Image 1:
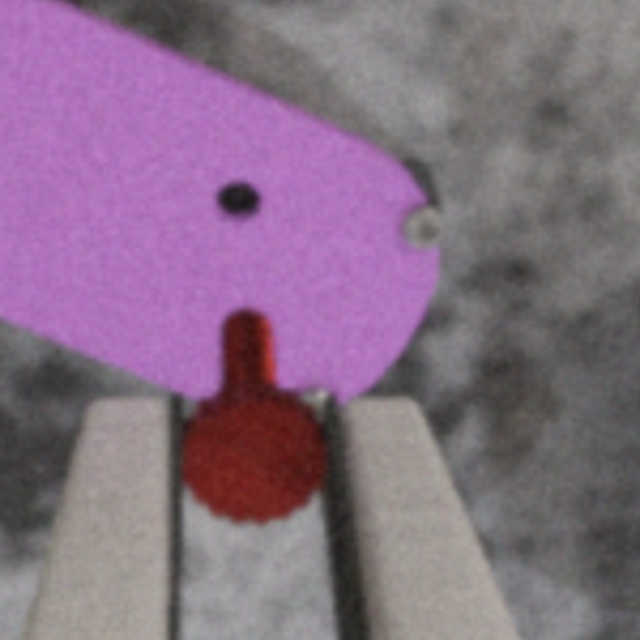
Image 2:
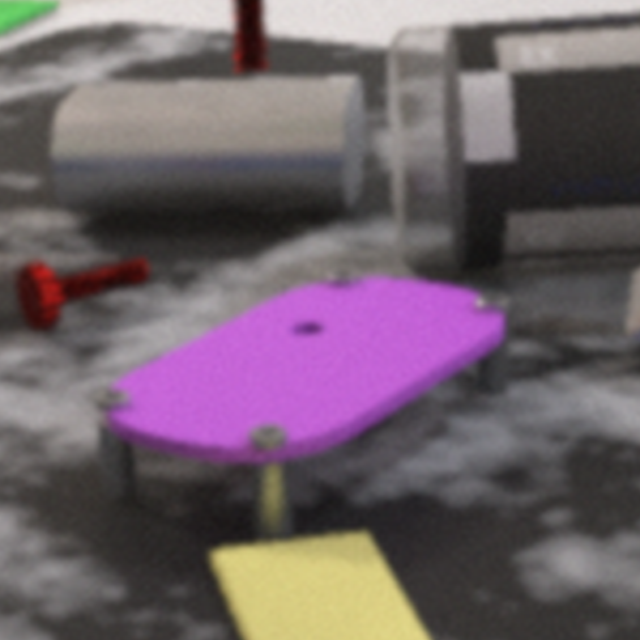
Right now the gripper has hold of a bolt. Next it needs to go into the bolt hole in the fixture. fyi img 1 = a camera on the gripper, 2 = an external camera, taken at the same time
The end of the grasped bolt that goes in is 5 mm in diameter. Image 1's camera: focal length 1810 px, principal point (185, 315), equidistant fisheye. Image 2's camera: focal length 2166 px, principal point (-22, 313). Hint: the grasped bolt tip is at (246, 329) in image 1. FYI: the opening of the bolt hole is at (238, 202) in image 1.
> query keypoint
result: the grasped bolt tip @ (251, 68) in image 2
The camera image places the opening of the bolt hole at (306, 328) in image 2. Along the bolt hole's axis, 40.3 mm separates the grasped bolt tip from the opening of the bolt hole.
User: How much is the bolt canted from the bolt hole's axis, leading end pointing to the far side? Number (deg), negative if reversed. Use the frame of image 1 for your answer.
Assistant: 0
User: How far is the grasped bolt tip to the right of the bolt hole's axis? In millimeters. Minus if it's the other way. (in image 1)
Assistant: 0.0
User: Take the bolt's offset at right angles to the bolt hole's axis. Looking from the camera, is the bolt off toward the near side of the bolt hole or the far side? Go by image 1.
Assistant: Near side
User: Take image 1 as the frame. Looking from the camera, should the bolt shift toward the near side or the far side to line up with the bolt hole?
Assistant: Far side
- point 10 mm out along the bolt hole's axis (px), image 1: (240, 241)
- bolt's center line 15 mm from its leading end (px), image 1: (251, 417)
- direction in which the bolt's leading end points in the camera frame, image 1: [0.00, -0.48, 0.88]
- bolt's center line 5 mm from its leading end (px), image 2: (250, 34)
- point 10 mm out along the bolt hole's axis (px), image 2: (303, 265)
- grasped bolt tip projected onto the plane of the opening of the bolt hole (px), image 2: (266, 329)
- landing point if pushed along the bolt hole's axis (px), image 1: (235, 152)
